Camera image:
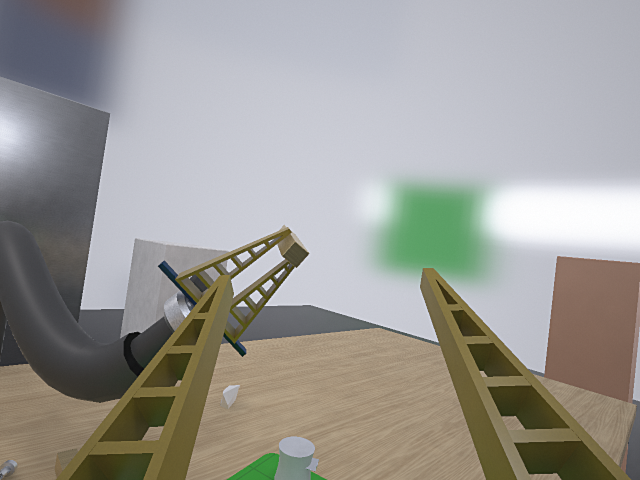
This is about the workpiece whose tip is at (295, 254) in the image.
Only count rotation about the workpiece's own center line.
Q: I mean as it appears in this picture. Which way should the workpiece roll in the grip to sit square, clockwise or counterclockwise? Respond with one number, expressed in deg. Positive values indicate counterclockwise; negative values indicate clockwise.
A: -11
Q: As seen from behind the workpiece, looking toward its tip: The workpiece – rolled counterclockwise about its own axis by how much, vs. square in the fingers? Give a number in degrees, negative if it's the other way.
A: -11
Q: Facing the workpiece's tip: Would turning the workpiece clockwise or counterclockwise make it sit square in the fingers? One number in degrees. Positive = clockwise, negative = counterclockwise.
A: 11
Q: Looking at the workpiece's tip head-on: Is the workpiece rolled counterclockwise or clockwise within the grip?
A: Counterclockwise
